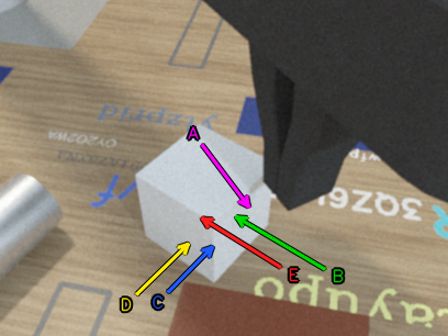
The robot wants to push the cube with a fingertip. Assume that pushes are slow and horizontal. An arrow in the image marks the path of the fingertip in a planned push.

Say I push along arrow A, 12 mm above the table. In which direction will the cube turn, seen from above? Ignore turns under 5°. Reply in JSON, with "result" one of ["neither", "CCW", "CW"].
{"result": "CW"}

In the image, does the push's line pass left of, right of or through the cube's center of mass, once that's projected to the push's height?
Right of it

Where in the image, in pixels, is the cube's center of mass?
(206, 201)

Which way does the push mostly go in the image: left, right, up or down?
down

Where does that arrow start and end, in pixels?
From (202, 145) to (248, 206)
